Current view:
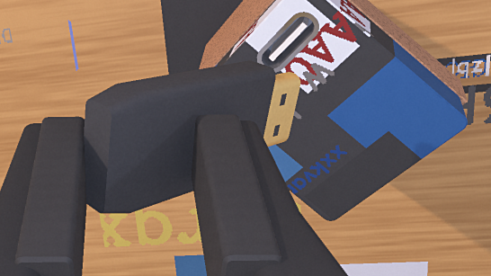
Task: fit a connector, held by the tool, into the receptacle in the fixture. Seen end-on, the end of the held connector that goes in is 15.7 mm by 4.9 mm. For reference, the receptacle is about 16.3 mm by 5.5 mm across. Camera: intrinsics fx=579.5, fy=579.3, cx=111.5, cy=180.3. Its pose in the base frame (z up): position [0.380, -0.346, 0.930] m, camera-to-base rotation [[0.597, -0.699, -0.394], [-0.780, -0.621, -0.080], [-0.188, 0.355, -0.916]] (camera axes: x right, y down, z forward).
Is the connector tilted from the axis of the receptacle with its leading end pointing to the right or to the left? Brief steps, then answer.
Leading end at x=285, y=107
50 mm back along its center line: x=105, y=155
If it were straight, that would be at x=252, y=248
The difference has a component of 168.8 px to the left
At about 6.29 px/mm, that's 168.8 / 6.29 = 26.8 mm
Its tail end leans asin(26.8 / 50) = 32° that way, so its leading end points to the right
Final answer: Right

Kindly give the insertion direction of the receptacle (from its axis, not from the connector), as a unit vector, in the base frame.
[0.26, 0.00, -0.97]

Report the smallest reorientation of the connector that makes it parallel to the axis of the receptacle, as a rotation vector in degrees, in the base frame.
[30, 11, 8]

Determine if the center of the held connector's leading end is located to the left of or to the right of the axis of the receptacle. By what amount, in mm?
3.4 mm right

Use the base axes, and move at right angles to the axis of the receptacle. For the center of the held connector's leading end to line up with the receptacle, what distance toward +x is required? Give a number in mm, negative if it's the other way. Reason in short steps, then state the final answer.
Move to the right ≈ -3.4 mm, along [0.48, -0.87, 0.13]
Move away from the viewer ≈ -2.7 mm, along [-0.84, -0.50, -0.22]
x: -3.4 × 0.48 + -2.7 × -0.84 = 0.6 mm
Final answer: 0.6

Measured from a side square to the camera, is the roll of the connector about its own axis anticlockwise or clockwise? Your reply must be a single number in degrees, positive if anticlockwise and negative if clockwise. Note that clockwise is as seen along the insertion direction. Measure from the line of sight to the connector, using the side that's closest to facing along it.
-31

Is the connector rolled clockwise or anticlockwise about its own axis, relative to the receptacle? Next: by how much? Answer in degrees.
35 deg anticlockwise

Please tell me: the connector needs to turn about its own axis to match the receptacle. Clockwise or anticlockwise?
Clockwise

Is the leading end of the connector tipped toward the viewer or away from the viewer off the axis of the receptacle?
Away

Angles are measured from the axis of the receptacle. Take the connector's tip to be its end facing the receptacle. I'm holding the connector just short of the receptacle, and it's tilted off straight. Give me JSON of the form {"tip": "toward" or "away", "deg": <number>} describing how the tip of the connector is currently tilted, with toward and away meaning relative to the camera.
{"tip": "away", "deg": 6}

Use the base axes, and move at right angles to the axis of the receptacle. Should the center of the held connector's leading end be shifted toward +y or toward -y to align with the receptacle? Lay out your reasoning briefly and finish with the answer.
Move to the right ≈ -3.4 mm, along [0.48, -0.87, 0.13]
Move away from the viewer ≈ -2.7 mm, along [-0.84, -0.50, -0.22]
y: -3.4 × -0.87 + -2.7 × -0.5 = 4.3 mm
Final answer: +y

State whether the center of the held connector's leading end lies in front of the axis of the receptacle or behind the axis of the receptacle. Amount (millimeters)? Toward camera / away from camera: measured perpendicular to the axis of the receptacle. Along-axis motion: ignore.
2.7 mm behind

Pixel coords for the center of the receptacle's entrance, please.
x=287, y=43

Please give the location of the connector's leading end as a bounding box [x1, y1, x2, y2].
[271, 71, 301, 141]

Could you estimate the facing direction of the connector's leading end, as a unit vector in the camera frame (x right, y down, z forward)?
[0.78, -0.23, 0.58]

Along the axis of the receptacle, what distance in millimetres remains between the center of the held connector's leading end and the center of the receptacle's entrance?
32.1 mm

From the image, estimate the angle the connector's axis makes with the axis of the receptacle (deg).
33
